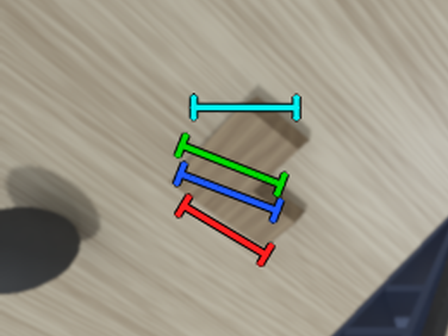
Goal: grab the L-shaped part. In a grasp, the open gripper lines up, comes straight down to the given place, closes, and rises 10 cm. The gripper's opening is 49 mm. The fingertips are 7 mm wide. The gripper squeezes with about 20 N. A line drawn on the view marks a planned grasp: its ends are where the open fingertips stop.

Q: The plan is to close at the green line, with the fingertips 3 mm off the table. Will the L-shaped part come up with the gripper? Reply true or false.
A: true
